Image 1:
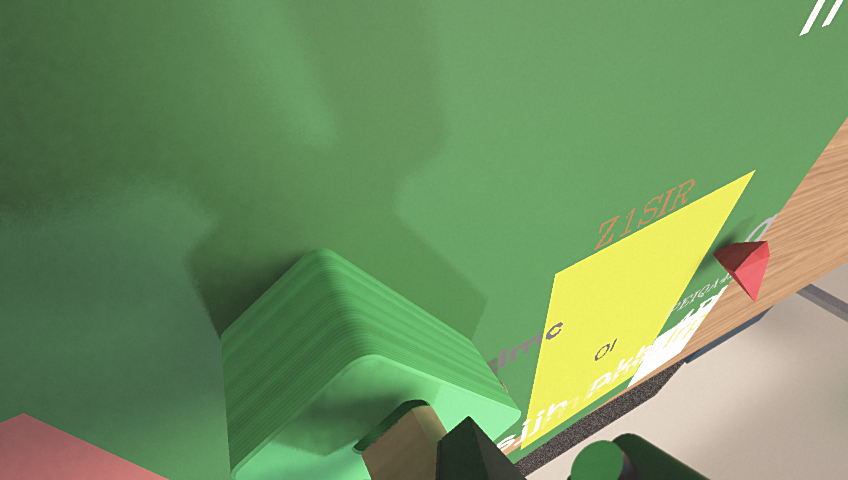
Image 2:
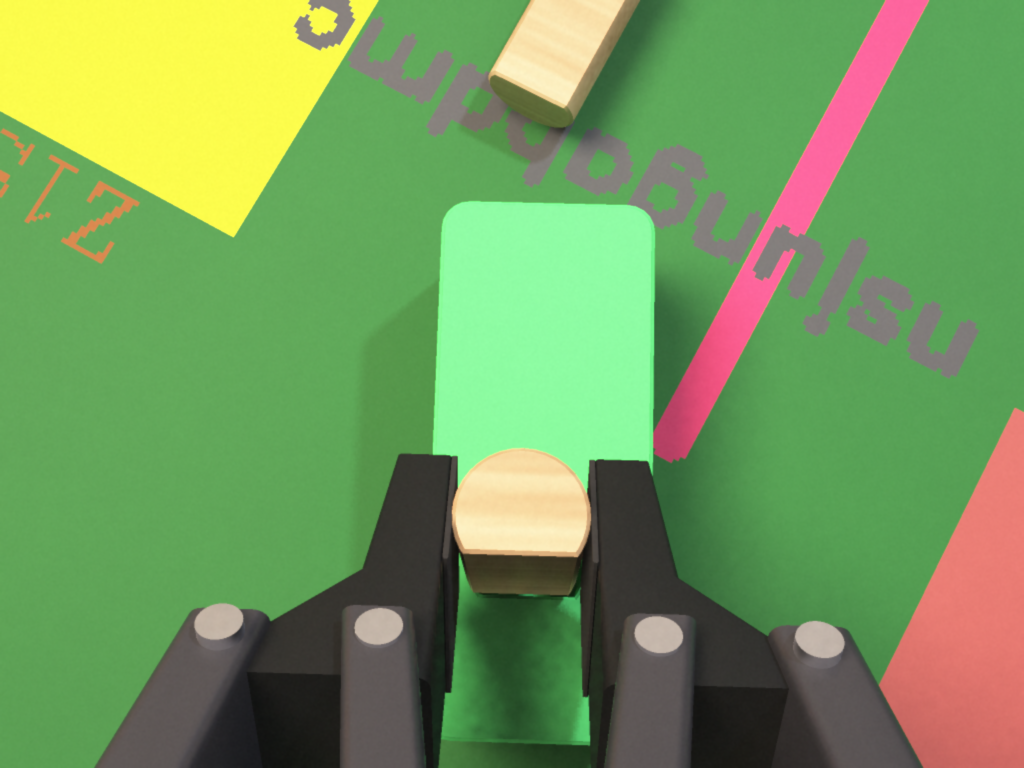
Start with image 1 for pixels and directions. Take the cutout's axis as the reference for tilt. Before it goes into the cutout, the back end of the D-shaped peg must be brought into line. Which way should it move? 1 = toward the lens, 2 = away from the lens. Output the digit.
1

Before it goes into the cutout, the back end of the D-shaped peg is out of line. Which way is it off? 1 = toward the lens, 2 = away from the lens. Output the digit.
2

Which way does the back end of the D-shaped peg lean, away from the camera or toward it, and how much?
Away from the camera, 6 degrees.

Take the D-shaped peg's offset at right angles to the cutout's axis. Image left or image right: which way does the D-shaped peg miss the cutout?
Image right

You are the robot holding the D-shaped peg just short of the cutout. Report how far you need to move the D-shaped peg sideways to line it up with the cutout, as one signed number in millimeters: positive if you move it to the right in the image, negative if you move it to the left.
-1 mm

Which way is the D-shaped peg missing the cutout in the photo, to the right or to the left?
It's missing it to the right.

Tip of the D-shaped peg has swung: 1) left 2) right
1
